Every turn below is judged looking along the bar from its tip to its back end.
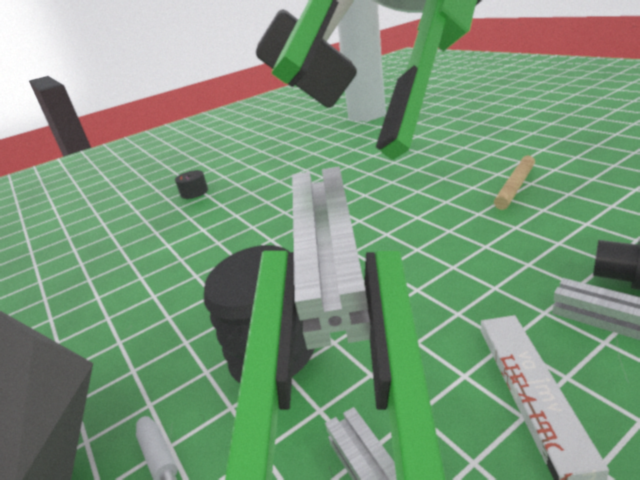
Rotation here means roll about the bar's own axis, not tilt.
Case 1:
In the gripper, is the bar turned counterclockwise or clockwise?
clockwise
